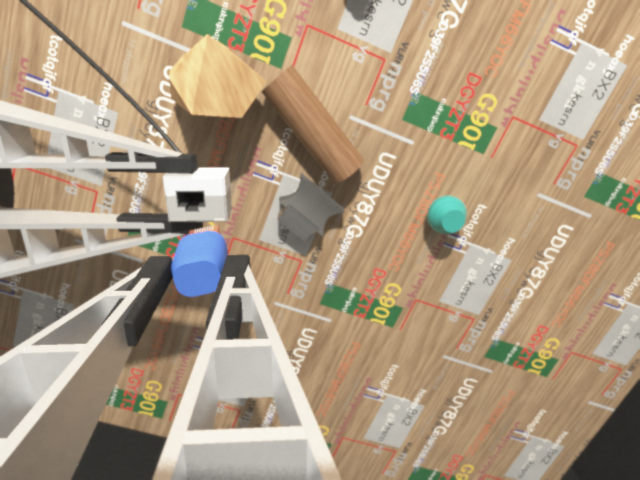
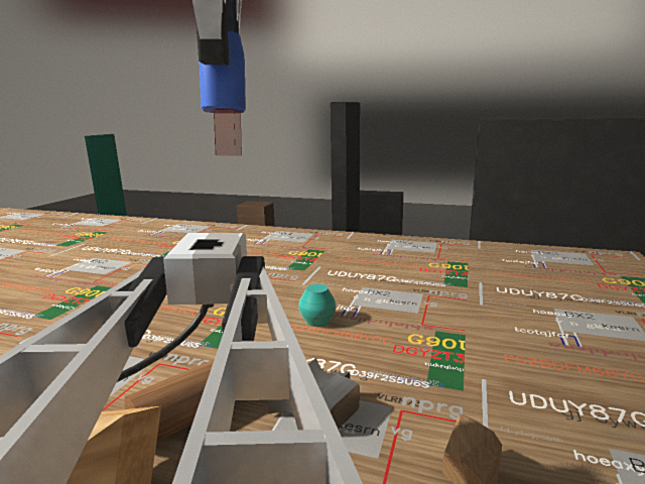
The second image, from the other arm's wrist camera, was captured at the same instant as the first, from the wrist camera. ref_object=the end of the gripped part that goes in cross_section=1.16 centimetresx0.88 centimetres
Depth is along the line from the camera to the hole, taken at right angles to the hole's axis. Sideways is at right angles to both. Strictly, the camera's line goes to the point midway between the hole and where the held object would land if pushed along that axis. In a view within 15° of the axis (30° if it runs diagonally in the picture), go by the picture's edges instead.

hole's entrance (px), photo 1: (190, 198)
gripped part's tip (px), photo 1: (206, 234)
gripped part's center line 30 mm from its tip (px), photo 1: (199, 267)
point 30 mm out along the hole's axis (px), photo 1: (174, 221)
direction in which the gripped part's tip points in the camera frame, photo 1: [-0.16, -0.39, 0.91]
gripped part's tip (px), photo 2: (225, 155)
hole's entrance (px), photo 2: (205, 244)
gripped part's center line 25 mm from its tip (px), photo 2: (222, 80)
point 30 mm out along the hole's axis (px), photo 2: (198, 154)
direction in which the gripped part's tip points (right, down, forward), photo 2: [-0.01, 0.98, 0.18]
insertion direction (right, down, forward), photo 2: [-0.01, 0.96, 0.28]
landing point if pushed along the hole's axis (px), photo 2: (229, 235)
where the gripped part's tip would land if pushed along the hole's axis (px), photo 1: (217, 211)
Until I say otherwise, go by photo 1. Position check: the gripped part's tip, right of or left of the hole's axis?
right
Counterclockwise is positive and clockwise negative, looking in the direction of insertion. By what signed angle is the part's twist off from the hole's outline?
+10°
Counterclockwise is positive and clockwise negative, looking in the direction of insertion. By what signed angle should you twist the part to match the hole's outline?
-10°
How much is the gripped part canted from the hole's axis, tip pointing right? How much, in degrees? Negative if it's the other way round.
-5
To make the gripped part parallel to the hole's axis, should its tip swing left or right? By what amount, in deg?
right, 5°
